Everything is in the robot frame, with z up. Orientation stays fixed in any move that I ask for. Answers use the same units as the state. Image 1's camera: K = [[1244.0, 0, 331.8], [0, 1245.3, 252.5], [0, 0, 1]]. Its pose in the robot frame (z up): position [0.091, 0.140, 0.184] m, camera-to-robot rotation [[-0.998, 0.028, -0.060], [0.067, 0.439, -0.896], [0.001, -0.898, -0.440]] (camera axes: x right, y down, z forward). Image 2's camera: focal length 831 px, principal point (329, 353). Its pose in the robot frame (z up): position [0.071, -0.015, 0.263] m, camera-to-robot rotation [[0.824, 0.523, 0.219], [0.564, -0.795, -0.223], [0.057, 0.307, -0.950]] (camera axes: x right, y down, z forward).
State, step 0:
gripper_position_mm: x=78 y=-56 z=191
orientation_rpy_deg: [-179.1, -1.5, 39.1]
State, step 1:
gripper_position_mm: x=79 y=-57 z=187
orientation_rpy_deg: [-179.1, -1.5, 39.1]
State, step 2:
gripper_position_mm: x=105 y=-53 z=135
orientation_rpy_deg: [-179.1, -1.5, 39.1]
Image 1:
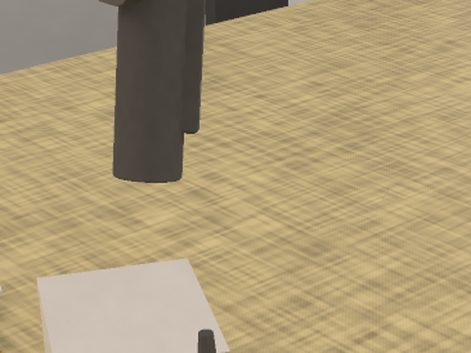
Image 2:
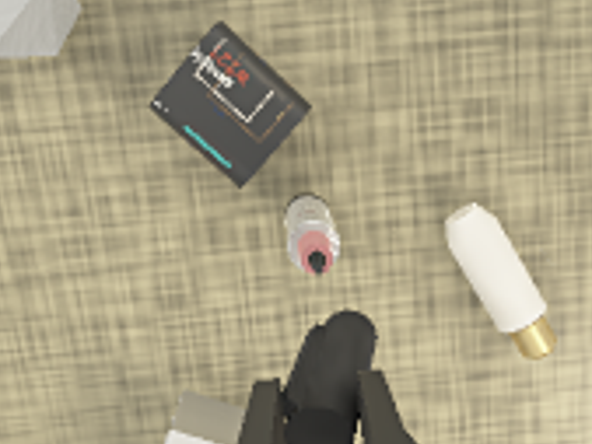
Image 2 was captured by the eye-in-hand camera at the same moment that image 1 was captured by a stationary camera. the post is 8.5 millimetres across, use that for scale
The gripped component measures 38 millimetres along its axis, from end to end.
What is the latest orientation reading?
[-179.1, -1.5, 39.1]
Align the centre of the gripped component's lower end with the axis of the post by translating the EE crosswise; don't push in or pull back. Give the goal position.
x=97 y=-49 z=135
